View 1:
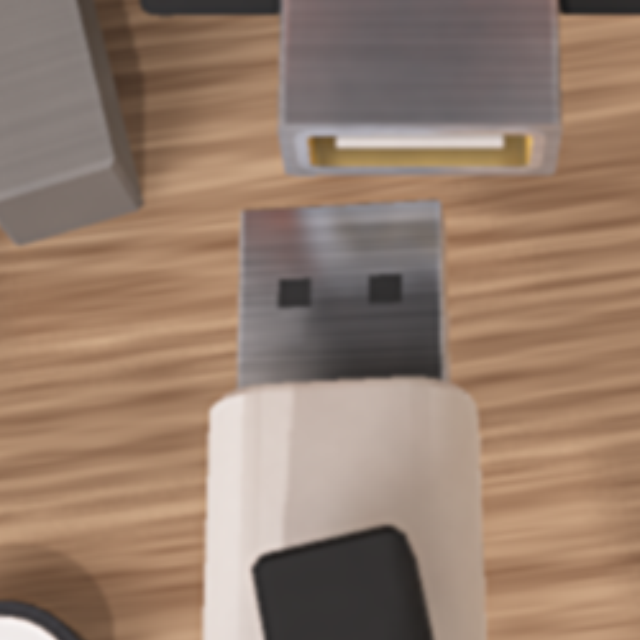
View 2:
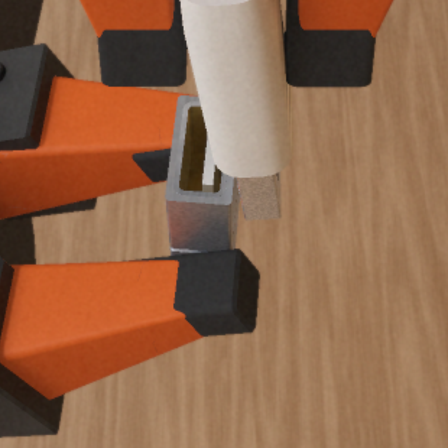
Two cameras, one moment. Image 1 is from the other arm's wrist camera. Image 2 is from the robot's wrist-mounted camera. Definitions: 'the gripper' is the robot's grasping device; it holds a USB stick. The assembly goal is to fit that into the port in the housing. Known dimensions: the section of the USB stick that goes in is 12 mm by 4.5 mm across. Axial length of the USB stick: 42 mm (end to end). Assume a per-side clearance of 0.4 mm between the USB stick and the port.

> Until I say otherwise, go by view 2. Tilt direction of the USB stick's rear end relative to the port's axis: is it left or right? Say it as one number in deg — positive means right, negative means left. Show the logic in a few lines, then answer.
Tip at (262, 178)
30 mm back along its center line: (236, 29)
If it were straight, that would be at (267, 34)
The difference has a component of 30.8 px left
At about 9.51 px/mm, that's 30.8 / 9.51 = 3.2 mm
Its rear end leans asin(3.2 / 30) = 6° that way, so its tip points right
Answer: -6

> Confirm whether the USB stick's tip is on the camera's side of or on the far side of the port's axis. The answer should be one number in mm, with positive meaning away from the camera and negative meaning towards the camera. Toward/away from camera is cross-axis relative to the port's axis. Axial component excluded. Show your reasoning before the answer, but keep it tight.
View 2: tip at (262, 178), port at (203, 148)
View 1: tip at (344, 218), port at (419, 150)
Let g be the gap along the axis, d the offset away from view 2's camera, and s the offset to the right in view 2
s ≈ 7.4 mm
In view 2 it looks -4.0 mm out along the axis: 0.52 g + 0.85 d - 0.04 s = -4.0
In view 1 it looks 4.0 mm out along the axis: 0.94 g - 0.03 d + 0.35 s = 4.0
Solving: g = 1.3 mm, d = -5.2 mm
Answer: -5.2

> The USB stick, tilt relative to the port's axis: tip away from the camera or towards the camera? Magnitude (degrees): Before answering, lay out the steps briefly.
Tip at (262, 178)
30 mm back along its center line: (236, 29)
If it were straight, that would be at (267, 34)
The difference has a component of 6.6 px away from the camera
At about 7.61 px/mm, that's 6.6 / 7.61 = 0.9 mm
Its rear end leans asin(0.9 / 30) = 2° that way, so its tip points towards the camera
Answer: Towards, 2 deg

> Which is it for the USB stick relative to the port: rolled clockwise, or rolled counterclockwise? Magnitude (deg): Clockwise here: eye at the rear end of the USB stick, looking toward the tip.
Counterclockwise, 5 deg

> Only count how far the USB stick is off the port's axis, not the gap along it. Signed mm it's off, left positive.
-7.4 mm

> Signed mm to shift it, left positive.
7.4 mm

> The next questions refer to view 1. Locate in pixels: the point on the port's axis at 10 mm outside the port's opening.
(420, 320)

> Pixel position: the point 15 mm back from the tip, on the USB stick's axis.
(345, 458)

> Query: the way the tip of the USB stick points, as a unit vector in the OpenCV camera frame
[-0.01, -0.86, 0.51]

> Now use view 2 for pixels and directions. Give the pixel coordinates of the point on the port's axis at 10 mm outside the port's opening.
(202, 105)

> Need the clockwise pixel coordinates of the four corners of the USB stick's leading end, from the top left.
(244, 139), (279, 137), (281, 219), (244, 221)

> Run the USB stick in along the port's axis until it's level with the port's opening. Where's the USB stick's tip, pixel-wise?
(262, 183)

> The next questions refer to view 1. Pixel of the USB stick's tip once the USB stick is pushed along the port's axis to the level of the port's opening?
(344, 196)

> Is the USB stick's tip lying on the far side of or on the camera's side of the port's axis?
Far side
